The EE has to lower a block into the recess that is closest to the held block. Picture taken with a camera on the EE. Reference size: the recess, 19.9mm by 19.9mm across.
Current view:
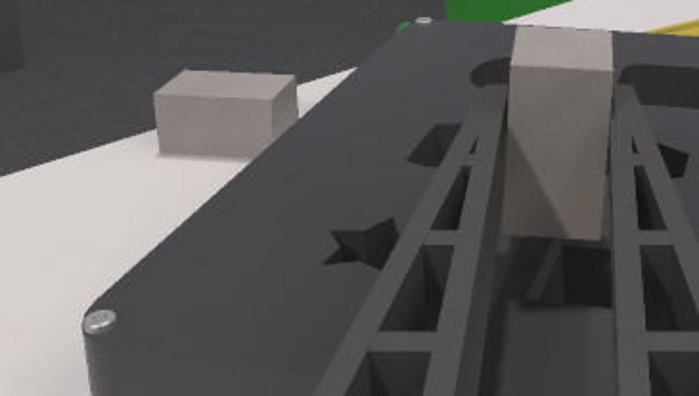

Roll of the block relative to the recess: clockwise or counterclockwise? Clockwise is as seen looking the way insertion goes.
counterclockwise
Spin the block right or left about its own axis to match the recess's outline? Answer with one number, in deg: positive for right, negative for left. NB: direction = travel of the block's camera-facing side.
-12
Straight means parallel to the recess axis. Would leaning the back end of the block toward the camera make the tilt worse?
Yes
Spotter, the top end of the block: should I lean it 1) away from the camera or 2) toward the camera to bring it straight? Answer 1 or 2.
1
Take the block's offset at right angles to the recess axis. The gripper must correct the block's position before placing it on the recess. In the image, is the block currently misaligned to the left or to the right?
To the left
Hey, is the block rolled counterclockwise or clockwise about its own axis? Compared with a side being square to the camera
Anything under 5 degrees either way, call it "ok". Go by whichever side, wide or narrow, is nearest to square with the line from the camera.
ok
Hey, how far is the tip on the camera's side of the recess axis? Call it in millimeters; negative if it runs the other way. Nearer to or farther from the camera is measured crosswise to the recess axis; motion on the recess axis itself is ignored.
-6
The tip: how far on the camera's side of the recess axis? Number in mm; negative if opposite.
-6
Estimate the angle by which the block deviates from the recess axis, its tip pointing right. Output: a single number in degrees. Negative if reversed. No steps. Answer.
-4
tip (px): [552, 212]
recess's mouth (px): [603, 270]
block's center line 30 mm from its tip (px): [562, 65]
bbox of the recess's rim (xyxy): [537, 237, 664, 307]
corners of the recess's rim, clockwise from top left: [562, 237], [664, 247], [649, 307], [537, 294]
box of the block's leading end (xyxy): [502, 185, 600, 241]
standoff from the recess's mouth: 9 mm
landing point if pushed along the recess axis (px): [553, 253]
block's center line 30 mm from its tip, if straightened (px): [551, 61]
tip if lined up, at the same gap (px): [603, 228]
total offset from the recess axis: 11 mm
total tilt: 5 degrees
